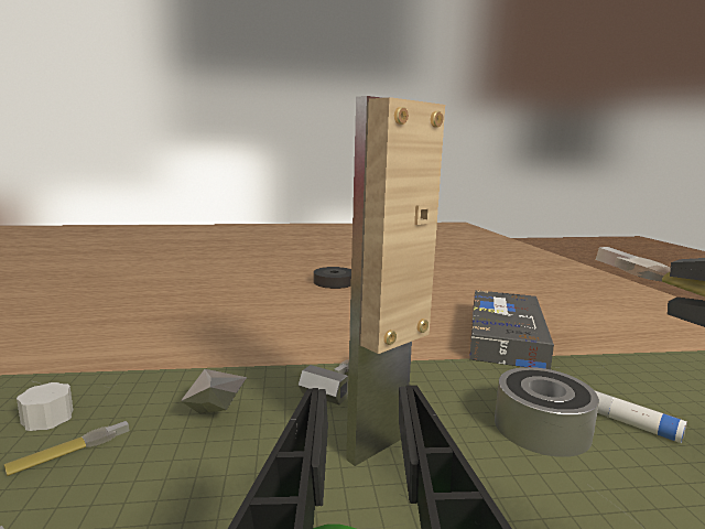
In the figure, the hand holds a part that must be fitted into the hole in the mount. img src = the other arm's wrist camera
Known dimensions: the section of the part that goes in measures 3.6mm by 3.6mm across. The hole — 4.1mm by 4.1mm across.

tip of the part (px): [600, 253]
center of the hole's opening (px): [424, 214]
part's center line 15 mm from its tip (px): [655, 271]
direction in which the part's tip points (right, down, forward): [-0.52, -0.34, 0.78]
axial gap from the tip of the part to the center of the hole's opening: 64.4 mm
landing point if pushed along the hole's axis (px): [422, 222]

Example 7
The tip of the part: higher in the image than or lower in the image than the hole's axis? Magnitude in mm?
lower, 3.0 mm

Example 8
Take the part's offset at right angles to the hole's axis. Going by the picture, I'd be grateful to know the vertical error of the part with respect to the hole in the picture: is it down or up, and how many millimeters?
Down, 3.0 mm

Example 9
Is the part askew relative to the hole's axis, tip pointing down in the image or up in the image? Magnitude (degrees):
up, 9 degrees

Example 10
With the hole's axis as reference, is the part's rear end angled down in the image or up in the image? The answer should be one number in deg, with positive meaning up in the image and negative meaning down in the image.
-9

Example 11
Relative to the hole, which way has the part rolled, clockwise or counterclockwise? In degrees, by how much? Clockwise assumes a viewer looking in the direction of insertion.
Unclear from this view: somewhere between 10 degrees clockwise and 30 degrees counterclockwise. I'd look again from closer, or from another side.

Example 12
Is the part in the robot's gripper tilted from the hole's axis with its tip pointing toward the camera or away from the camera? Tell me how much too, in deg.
away, 9 degrees

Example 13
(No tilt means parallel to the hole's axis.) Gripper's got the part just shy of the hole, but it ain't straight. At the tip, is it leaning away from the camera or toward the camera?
Away
